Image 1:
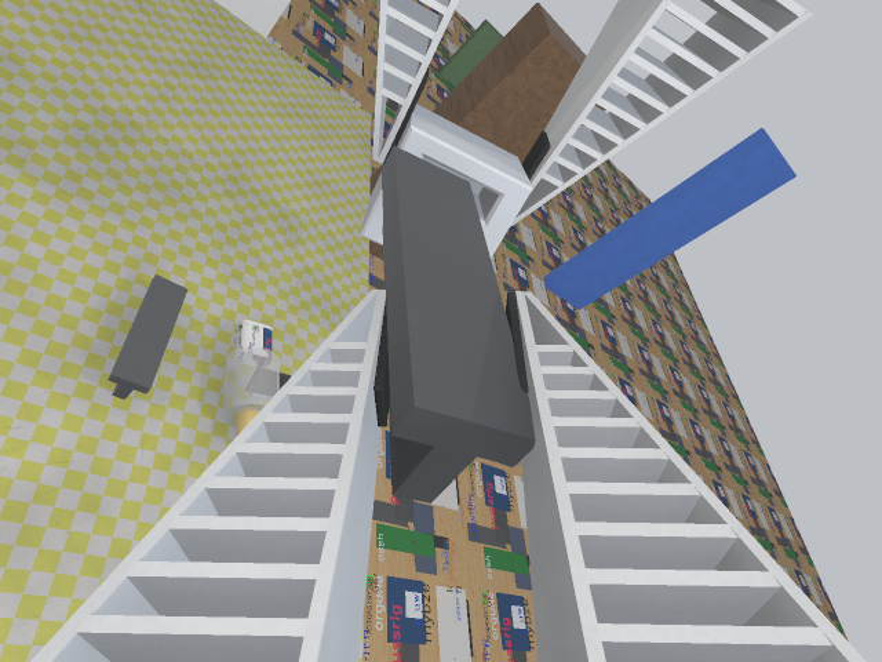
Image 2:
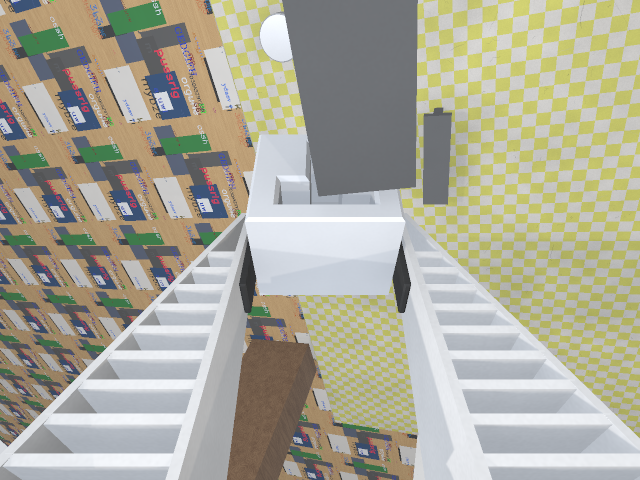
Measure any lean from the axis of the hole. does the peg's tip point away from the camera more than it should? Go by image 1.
no

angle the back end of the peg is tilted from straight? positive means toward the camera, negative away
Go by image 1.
-11°

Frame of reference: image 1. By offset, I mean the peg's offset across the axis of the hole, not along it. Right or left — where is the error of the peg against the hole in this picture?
Left

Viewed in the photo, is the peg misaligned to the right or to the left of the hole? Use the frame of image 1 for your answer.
Left

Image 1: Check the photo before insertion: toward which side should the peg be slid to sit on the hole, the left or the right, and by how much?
The right, 7.9 mm

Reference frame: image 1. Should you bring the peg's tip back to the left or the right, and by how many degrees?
The right, 4°

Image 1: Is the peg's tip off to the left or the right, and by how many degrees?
The left, 4°

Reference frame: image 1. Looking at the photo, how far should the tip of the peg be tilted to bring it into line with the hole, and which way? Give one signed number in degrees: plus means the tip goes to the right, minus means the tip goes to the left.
4°

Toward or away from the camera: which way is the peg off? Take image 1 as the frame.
Toward the camera

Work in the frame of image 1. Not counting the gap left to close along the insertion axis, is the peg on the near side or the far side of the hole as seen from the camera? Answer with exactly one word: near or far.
near

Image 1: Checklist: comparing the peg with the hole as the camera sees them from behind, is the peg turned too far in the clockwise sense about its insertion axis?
Yes
